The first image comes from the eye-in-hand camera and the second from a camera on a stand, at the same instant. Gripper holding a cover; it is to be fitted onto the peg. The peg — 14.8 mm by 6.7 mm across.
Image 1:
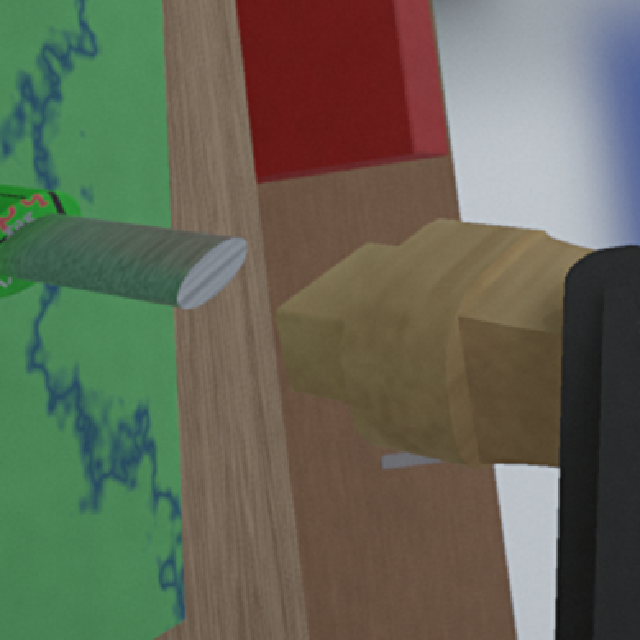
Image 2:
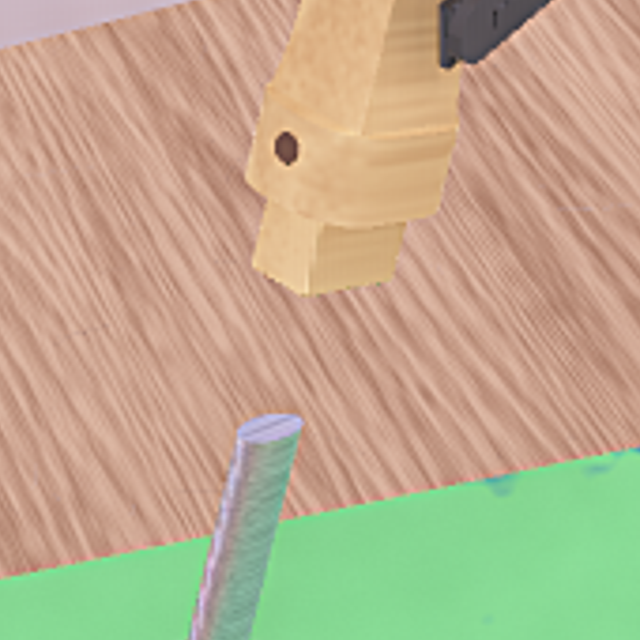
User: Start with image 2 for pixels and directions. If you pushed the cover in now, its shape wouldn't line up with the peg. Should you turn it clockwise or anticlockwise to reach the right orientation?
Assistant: Turn it anticlockwise.
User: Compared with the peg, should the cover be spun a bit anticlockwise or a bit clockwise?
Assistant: anticlockwise
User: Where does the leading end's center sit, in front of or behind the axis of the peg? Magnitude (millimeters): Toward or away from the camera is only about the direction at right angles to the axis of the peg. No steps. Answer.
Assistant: Behind, 3.7 mm
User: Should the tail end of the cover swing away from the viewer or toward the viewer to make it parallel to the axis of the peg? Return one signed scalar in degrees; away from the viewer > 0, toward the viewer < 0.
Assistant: 0
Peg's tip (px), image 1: (213, 272)
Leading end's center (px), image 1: (330, 313)
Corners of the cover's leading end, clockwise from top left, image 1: (271, 310), (368, 240), (381, 315), (289, 393)
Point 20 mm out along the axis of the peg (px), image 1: (321, 288)
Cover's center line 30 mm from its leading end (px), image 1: (530, 346)
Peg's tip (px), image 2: (270, 427)
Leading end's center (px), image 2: (322, 274)
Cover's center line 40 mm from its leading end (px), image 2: (382, 27)
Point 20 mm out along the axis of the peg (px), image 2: (299, 308)
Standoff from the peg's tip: 24.8 mm
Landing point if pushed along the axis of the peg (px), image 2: (286, 421)
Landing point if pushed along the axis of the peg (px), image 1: (193, 290)
